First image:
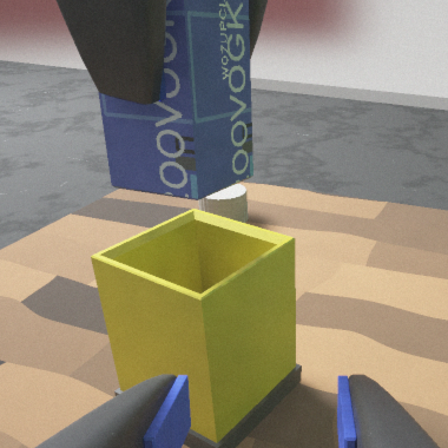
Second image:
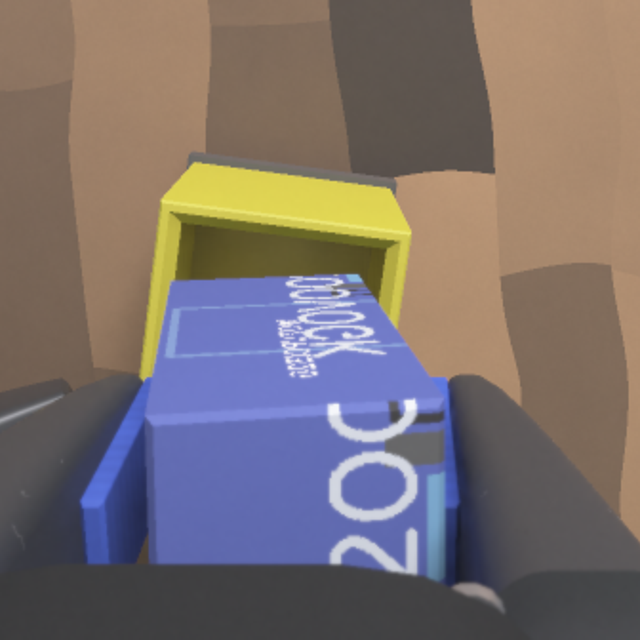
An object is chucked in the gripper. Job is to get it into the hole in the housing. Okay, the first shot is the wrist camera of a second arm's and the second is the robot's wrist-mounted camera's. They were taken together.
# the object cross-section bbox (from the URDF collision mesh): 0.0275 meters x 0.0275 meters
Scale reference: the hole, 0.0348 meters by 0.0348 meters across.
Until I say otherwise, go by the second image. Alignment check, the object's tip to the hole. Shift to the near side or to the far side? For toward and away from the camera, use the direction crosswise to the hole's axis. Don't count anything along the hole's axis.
Far side
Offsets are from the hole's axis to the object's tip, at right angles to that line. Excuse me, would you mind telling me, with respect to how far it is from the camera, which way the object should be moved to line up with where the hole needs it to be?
Farther from the camera
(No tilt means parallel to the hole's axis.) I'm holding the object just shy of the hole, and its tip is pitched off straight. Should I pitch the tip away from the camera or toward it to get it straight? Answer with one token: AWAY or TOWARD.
TOWARD
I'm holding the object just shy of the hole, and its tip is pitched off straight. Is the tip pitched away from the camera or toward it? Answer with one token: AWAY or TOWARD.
AWAY
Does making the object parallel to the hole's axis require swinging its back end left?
Yes
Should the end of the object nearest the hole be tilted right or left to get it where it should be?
right
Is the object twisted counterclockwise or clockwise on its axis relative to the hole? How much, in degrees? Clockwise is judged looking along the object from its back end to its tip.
Counterclockwise, 8.4°
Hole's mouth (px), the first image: (196, 246)
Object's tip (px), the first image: (185, 182)
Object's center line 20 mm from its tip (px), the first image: (179, 108)
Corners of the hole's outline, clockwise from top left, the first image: (109, 253), (194, 213), (278, 238), (200, 288)
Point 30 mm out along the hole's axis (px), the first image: (185, 145)
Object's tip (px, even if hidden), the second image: (267, 366)
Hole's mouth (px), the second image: (271, 338)
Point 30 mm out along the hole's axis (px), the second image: (263, 400)
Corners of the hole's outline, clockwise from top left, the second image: (180, 224), (387, 251), (358, 447), (155, 424)
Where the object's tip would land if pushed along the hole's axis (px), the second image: (271, 330)
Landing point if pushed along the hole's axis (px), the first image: (192, 245)
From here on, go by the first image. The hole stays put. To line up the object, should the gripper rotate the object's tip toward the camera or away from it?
Rotate the tip 5.4° away from the camera.
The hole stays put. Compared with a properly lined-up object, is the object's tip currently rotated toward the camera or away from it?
The tip is rotated 5.4° toward the camera.
